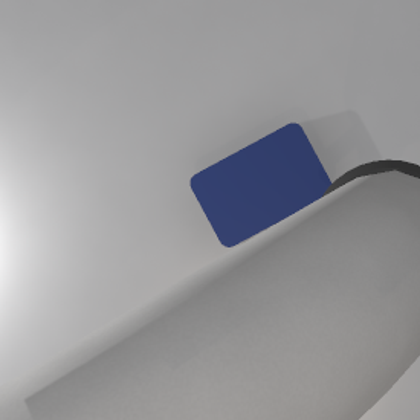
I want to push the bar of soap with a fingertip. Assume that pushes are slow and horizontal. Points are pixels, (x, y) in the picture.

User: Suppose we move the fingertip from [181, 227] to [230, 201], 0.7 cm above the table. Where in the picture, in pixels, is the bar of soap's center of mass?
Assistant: [262, 184]

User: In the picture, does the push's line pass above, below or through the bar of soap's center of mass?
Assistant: Through it

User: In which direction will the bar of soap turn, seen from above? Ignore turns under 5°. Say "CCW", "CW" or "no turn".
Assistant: no turn
